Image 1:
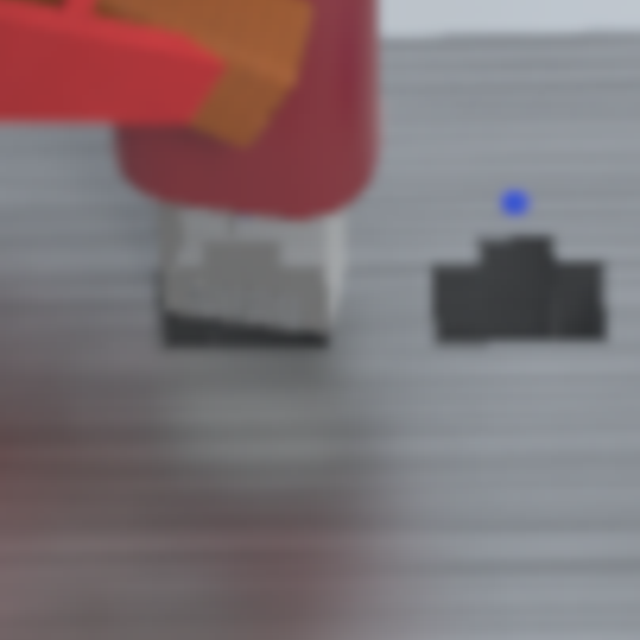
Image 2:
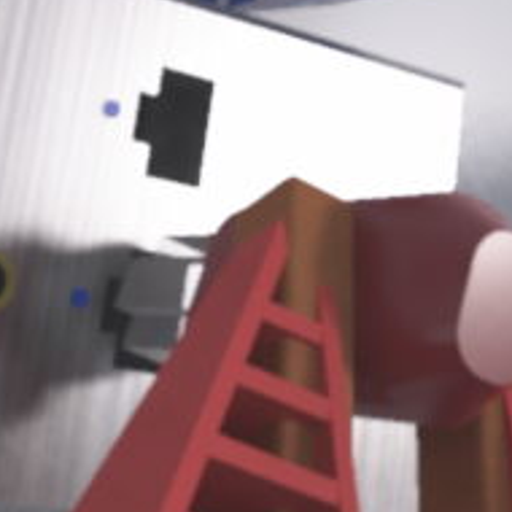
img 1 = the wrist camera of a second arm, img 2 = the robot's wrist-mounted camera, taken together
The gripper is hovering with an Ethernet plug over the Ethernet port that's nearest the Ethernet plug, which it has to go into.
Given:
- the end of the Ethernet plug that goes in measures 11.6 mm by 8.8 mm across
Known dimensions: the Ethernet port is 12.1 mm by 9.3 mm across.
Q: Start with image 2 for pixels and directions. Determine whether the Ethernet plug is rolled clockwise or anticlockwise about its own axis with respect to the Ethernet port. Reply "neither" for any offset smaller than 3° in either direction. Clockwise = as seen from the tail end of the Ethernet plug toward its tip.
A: Clockwise

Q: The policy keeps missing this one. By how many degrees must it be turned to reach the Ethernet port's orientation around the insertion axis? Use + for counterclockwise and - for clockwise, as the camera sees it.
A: 11°

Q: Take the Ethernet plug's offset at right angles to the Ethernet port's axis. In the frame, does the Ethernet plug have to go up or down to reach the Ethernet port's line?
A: It has to go down in the frame.

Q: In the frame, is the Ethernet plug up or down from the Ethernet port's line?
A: It's up from the line in the frame.

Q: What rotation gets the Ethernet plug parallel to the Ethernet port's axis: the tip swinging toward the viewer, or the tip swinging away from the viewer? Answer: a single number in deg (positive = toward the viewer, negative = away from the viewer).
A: 1

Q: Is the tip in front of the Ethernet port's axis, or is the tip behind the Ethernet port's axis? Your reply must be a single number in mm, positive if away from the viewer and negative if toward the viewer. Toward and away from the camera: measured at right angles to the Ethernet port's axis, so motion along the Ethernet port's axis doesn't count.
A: 0.2

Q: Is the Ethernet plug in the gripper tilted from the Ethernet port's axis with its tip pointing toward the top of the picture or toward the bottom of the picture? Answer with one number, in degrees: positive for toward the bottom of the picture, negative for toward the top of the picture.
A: 0
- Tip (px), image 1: (256, 286)
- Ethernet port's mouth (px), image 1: (242, 307)
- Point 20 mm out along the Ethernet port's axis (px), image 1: (230, 126)
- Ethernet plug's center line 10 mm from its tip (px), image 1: (250, 195)
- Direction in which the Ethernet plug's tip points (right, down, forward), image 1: [0.04, 0.61, 0.79]
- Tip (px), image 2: (166, 301)
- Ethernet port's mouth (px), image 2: (152, 311)
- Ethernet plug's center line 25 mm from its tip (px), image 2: (307, 304)
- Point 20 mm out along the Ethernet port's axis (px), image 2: (260, 315)
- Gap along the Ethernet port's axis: 2.5 mm
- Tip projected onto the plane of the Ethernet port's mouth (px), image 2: (154, 301)
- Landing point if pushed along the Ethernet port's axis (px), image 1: (257, 308)
